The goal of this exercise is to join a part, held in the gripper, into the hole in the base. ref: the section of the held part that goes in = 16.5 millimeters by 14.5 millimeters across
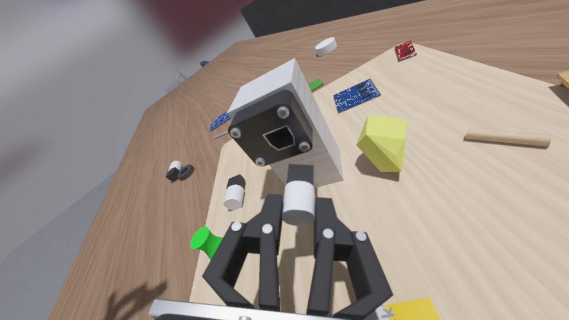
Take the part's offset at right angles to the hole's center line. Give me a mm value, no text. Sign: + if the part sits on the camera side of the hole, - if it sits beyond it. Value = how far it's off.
-19.9
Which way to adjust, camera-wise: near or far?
Near.
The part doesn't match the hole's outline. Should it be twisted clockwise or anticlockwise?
anticlockwise
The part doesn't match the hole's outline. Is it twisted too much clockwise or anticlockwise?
clockwise
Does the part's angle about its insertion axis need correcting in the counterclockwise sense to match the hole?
Yes.
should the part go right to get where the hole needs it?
no
